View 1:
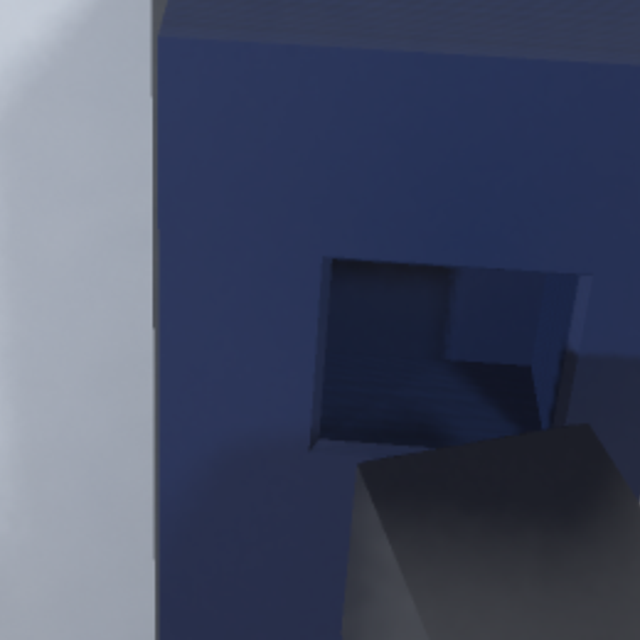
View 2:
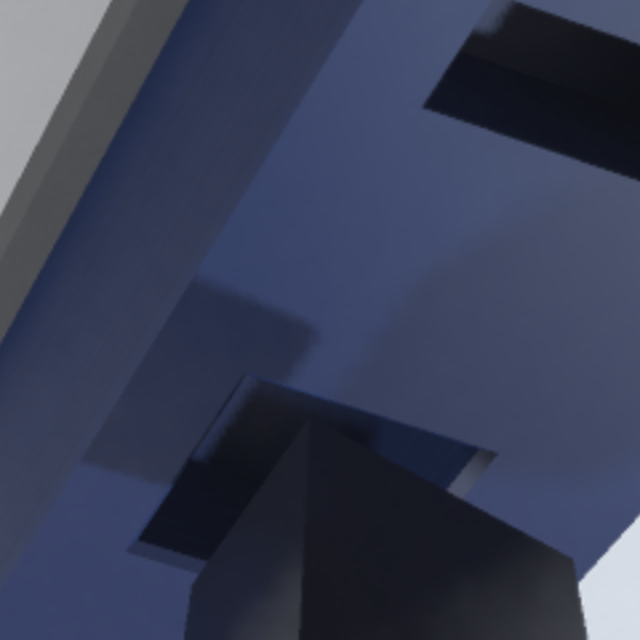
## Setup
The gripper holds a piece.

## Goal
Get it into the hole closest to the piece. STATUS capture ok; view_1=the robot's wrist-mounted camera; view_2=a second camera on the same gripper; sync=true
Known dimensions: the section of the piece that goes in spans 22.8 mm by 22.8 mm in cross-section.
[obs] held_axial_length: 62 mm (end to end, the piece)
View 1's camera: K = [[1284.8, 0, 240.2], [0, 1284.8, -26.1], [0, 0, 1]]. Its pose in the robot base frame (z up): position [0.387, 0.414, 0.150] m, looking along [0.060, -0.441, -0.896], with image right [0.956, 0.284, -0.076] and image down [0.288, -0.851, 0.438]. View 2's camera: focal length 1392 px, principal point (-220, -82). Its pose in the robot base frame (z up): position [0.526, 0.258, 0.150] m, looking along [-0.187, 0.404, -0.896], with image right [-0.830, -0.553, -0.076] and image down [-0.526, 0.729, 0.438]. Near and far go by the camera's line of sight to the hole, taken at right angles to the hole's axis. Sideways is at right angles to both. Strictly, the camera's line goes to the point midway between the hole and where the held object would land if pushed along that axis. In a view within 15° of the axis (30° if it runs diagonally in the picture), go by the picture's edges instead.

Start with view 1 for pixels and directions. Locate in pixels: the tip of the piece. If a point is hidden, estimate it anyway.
(457, 520)

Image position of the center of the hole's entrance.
(444, 368)

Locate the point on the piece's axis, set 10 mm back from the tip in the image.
(500, 610)

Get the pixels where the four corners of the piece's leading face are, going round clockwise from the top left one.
(364, 461), (569, 425), (541, 573), (349, 612)

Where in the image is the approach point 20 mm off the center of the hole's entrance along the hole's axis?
(458, 529)

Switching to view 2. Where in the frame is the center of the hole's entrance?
(305, 504)

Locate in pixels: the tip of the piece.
(370, 563)

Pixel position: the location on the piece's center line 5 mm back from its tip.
(371, 605)

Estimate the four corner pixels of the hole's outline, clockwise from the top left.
(249, 382), (483, 457), (356, 615), (138, 548)

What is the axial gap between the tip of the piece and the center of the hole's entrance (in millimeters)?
12.7

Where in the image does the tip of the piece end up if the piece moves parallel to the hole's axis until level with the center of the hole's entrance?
(330, 451)

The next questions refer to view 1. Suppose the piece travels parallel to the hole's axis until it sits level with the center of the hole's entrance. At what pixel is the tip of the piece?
(448, 421)

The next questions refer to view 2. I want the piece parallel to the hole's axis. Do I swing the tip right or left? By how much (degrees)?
13° left

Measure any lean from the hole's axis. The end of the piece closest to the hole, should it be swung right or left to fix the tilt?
It should be swung left.

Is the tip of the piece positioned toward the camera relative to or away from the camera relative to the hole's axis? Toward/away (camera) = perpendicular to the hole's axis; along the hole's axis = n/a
toward

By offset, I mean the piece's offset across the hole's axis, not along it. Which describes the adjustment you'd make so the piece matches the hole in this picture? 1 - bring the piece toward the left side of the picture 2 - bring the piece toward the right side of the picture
1

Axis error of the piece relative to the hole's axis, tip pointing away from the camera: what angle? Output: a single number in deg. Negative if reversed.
12

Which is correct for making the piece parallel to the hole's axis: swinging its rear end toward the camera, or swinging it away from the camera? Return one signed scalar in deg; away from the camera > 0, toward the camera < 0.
12

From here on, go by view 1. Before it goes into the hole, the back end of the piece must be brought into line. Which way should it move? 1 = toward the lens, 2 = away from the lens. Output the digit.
1

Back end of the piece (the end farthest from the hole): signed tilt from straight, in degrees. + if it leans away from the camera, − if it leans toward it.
3°
